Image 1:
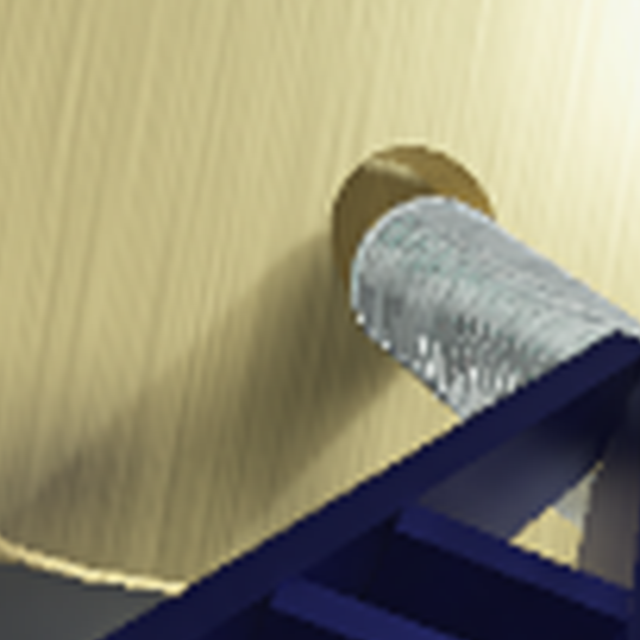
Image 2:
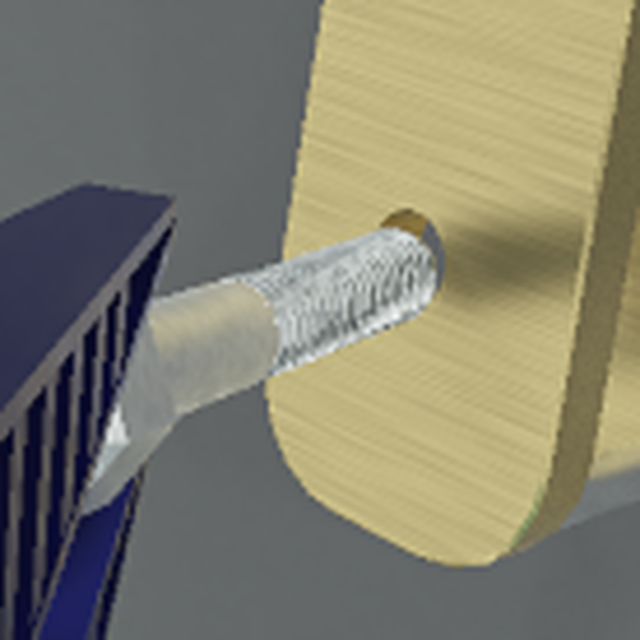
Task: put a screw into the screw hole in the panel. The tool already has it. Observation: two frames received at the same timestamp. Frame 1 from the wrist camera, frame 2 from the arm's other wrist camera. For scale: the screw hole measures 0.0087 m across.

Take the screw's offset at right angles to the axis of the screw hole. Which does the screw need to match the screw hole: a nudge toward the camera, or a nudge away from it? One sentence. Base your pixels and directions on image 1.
It needs a nudge away from the camera.
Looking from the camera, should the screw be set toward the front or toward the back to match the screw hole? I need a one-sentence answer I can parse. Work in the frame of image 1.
It should be set toward the back.
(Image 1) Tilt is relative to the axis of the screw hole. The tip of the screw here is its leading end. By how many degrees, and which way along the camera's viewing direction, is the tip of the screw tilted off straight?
5° away from the camera
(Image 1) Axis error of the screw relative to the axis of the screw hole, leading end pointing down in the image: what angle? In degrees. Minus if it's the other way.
-17
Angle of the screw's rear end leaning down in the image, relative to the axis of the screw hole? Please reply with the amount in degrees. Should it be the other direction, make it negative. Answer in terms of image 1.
17
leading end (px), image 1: (428, 277)
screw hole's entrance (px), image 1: (414, 235)
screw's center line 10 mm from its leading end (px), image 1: (499, 334)
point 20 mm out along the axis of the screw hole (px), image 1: (573, 196)
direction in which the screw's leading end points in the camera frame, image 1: [-0.43, -0.34, 0.84]
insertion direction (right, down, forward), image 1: [-0.46, -0.03, 0.89]
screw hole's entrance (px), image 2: (407, 259)
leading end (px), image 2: (395, 274)
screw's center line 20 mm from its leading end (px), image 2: (268, 321)
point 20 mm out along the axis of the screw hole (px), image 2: (221, 290)
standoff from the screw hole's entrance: 4 mm
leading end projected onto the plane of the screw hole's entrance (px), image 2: (427, 269)
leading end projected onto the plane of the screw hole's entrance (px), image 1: (403, 282)
